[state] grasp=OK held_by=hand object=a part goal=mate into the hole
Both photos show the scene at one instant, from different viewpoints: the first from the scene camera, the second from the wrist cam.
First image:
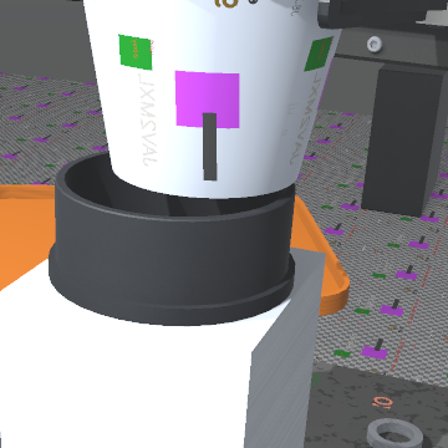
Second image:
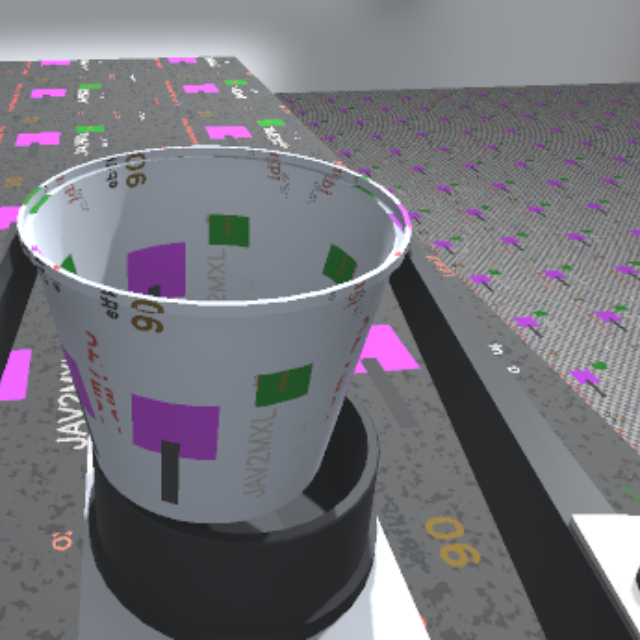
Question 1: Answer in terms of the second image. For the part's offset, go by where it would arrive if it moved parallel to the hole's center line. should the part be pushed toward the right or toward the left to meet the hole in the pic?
toward the right

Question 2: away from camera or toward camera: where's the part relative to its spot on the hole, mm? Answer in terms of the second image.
toward camera, 5.7 mm

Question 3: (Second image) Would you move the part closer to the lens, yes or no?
No

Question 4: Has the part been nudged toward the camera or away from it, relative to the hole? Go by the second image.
Toward it
